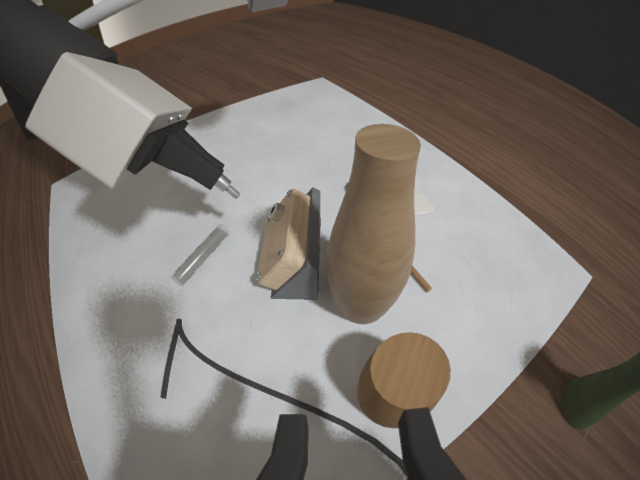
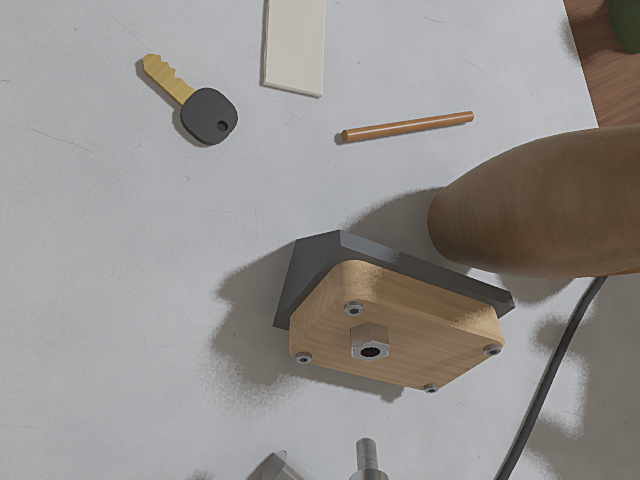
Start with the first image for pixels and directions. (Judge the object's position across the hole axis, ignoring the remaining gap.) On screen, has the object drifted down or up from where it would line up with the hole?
Down
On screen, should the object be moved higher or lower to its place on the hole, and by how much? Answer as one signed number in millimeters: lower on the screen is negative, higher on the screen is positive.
+1 mm
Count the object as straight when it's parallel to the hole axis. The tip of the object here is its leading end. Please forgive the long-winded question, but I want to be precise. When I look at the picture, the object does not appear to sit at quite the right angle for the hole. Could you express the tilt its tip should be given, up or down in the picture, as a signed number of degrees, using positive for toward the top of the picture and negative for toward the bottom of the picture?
+16°
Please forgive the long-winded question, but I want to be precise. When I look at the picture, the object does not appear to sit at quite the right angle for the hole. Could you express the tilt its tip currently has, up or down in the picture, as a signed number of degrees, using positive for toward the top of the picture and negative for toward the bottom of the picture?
-16°
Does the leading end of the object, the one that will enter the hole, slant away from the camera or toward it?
away
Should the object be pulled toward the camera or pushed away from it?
pulled
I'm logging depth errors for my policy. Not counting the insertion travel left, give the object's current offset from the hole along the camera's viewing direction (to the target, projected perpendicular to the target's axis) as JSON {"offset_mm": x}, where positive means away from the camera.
{"offset_mm": 4}
